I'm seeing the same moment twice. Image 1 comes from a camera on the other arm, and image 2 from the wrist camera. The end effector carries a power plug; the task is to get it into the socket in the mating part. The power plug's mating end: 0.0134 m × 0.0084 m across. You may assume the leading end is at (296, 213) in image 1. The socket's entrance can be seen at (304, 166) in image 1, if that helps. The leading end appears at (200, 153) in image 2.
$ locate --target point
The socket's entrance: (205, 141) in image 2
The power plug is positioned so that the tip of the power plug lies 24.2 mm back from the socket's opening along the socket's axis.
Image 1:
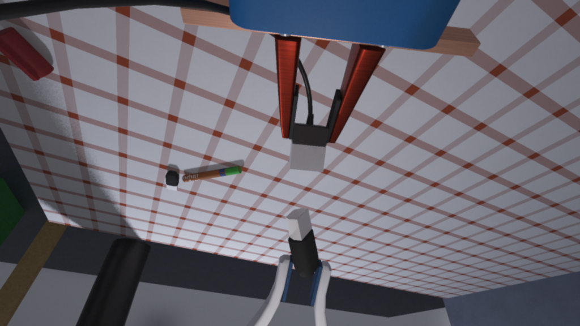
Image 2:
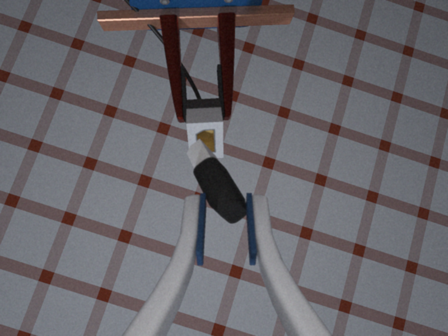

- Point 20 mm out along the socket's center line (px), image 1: (301, 199)
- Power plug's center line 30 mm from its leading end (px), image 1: (306, 261)
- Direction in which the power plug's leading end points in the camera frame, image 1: [-0.20, -0.96, -0.20]
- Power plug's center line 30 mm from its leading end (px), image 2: (227, 201)
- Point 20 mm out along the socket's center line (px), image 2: (207, 167)
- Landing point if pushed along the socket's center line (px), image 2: (198, 121)
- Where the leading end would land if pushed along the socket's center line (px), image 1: (301, 170)

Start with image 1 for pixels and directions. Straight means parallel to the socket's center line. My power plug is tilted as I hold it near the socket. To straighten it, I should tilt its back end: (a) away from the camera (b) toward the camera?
b

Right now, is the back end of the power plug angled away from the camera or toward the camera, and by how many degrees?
Away from the camera, 2.6 degrees

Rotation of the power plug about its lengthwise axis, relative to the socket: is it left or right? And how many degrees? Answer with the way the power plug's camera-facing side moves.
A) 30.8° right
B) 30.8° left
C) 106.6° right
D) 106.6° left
B

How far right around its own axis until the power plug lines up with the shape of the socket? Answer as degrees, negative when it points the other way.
30.8

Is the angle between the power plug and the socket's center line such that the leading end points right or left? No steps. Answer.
Left

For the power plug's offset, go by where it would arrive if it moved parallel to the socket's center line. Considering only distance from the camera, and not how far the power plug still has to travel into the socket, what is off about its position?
It is too close to the camera

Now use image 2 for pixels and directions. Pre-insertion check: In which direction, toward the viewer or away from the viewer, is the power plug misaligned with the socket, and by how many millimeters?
Toward the viewer, 12.1 mm

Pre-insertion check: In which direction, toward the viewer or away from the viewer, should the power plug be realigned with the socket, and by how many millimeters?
Away from the viewer, 12.1 mm
